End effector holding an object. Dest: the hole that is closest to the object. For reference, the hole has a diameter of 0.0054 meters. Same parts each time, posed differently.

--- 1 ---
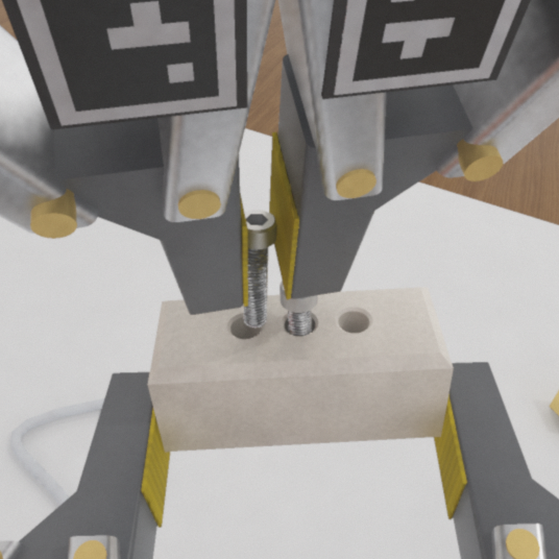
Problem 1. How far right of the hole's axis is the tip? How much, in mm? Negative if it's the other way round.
1.7
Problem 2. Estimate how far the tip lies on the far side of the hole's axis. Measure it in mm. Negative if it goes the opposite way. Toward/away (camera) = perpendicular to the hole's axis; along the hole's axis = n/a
0.7

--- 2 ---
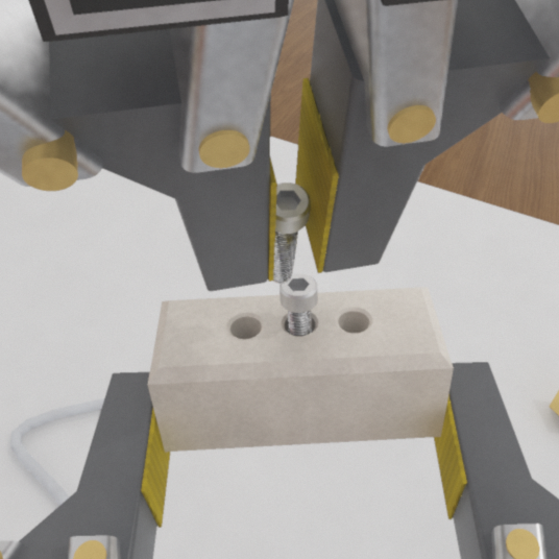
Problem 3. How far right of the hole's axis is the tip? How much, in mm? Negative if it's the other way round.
6.3
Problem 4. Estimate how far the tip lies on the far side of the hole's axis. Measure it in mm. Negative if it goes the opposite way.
-0.8

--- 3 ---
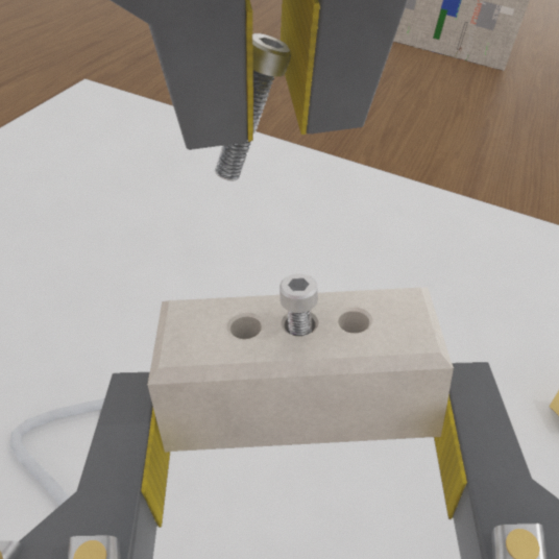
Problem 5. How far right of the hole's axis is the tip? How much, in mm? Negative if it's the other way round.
-0.4
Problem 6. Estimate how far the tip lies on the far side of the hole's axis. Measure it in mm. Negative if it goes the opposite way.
4.8
